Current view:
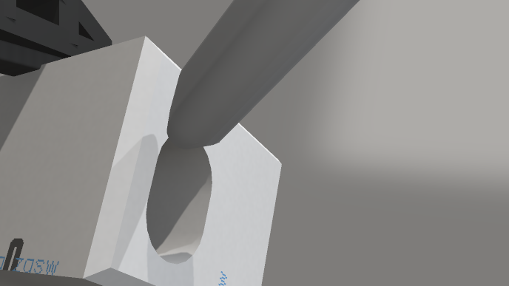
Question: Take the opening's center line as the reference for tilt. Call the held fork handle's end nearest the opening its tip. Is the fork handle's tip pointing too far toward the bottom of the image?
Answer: Yes
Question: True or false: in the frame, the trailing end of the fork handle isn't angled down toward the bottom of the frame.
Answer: True
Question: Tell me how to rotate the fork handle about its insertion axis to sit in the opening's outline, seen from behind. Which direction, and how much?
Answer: Counterclockwise, 7 degrees
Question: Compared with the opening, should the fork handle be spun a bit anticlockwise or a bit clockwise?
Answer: anticlockwise
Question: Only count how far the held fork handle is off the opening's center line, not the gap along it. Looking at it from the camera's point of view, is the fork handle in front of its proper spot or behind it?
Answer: front
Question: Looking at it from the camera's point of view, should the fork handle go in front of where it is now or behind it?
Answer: behind
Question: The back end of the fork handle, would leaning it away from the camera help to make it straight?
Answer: Yes
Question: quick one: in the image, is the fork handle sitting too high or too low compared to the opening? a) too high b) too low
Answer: a
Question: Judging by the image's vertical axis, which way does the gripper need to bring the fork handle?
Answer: Down
